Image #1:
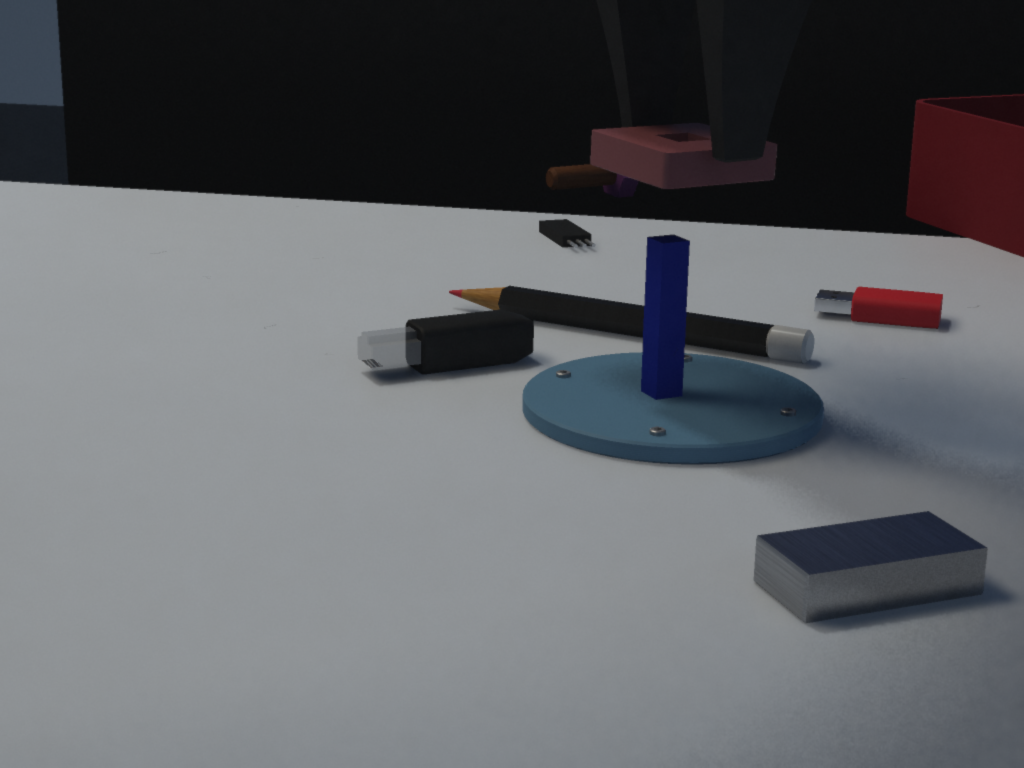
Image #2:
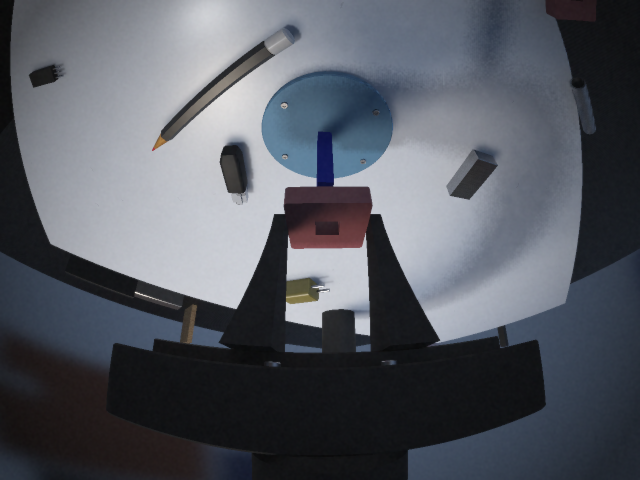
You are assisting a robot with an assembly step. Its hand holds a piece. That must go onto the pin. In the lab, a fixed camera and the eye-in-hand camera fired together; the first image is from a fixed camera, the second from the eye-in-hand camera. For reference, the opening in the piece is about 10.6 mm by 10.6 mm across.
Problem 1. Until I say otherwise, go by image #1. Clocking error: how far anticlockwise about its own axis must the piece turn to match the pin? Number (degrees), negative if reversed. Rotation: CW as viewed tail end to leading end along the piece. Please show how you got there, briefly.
Across its leading end, its midline runs from [624, 176] to [735, 167]
Matched to the pin, that would run from [622, 175] to [738, 168]
So it's rolled about 5° anticlockwise
=> -5

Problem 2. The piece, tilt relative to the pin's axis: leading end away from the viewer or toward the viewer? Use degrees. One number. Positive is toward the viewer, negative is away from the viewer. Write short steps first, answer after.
If it were straight, the piece would be seen about 79° from end-on
It's seen about 79° from end-on
Its tail end leans 79 - 79 = 0°
=> 0

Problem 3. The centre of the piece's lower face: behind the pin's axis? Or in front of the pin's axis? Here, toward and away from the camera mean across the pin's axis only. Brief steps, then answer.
Image #1: leading end at [681, 171], pin at [668, 238]
Image #2: leading end at [326, 212], pin at [325, 187]
Let g be the gap along the axis, d the offset away from image #1's camera, and s the offset to the right in image #1
s ≈ 2.5 mm
In image #1 it looks 17.2 mm out along the axis: 0.98 g + 0.22 d = 17.2
In image #2 it looks 0.6 mm across the axis (right is positive): -0.79 d + 0.61 s = 0.6
Solving: g = 17.3 mm, d = 1.2 mm
=> behind

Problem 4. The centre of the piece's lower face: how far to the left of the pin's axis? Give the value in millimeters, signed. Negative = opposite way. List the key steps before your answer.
Leading end at [681, 171], pin at [668, 238]
Gap along the axis ≈ 17.4 mm
Pushed straight on, it lands at [678, 238]
Its miss has a component of 9.6 px to the right
Scale that way ≈ 3.87 px/mm
Offset = 9.6 / 3.87 = 2.5 mm
=> -2.5
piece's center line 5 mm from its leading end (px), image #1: [682, 152]
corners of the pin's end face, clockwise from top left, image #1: [647, 236], [673, 234], [689, 240], [662, 243]
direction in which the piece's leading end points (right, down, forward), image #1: [-0.03, 0.95, 0.31]
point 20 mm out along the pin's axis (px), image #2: [325, 220]
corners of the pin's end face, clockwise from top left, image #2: [317, 181], [334, 182], [332, 193], [316, 192]
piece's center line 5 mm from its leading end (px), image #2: [327, 221]
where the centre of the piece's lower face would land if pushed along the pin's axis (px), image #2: [326, 184]

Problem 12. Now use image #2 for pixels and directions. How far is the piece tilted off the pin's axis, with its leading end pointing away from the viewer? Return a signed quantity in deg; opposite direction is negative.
1
